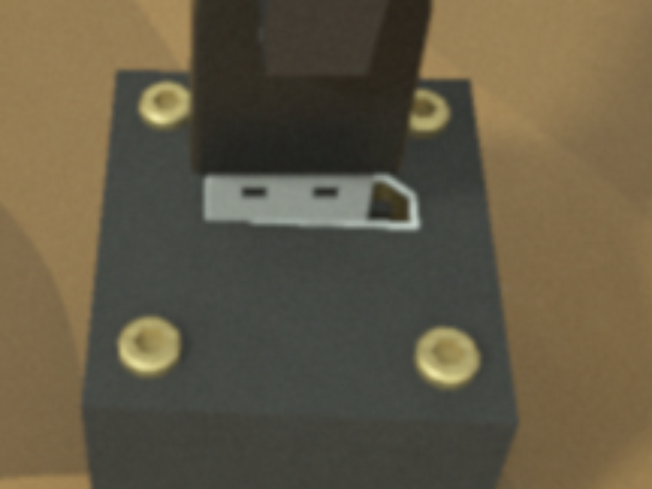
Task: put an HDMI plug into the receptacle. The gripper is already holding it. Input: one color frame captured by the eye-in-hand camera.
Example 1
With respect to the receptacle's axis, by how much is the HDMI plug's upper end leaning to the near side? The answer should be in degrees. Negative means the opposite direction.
-1.1
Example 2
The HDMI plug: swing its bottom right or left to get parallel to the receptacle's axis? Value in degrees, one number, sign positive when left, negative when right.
-0.8
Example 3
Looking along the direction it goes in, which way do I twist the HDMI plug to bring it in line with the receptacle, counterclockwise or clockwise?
Twist it 3.0° clockwise.
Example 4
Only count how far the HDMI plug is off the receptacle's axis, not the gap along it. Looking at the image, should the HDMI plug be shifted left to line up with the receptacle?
No
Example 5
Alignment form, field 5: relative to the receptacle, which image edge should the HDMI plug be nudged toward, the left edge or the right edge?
Right edge
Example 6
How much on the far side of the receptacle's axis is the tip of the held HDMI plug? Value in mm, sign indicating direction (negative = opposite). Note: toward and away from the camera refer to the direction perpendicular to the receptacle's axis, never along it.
-4.4
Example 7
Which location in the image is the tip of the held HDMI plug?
(284, 202)
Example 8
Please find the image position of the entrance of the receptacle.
(332, 199)
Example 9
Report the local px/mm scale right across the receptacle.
10.7
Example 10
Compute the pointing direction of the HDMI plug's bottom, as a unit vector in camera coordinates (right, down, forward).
[0.00, 0.70, 0.72]
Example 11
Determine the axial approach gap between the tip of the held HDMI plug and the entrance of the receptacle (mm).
4.4 mm
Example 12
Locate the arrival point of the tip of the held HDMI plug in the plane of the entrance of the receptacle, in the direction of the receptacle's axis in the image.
(282, 231)
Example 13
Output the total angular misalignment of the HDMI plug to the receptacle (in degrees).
1.4 deg
